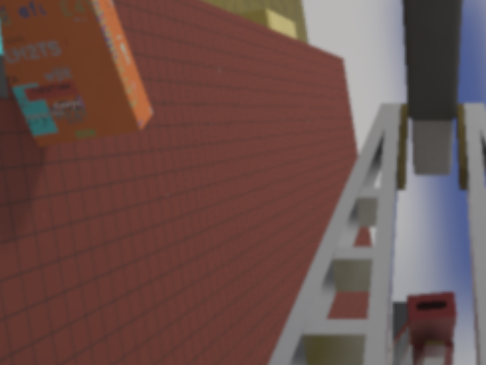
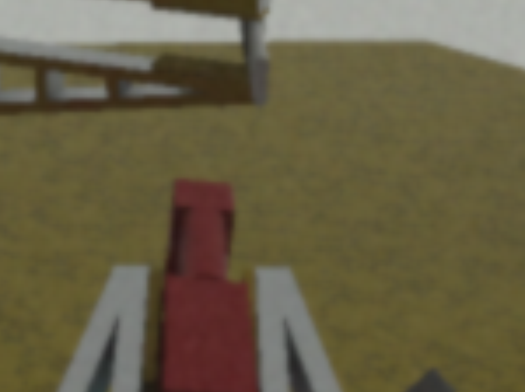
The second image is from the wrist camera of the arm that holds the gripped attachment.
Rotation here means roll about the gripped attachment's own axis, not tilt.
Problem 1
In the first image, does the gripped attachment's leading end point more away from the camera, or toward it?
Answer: Toward
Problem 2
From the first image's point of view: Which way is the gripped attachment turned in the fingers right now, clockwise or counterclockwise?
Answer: Counterclockwise
